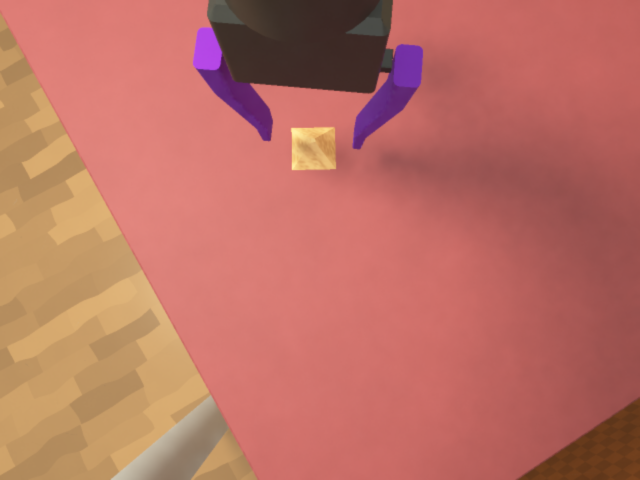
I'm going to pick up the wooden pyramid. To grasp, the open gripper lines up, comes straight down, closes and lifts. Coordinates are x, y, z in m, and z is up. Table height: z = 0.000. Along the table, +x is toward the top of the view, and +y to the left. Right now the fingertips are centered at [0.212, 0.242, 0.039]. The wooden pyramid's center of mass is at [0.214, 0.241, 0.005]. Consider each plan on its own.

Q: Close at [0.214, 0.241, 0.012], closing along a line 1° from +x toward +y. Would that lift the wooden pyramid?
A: No

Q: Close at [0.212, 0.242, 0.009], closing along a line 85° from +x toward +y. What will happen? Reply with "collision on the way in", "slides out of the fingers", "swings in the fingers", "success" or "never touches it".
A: slides out of the fingers
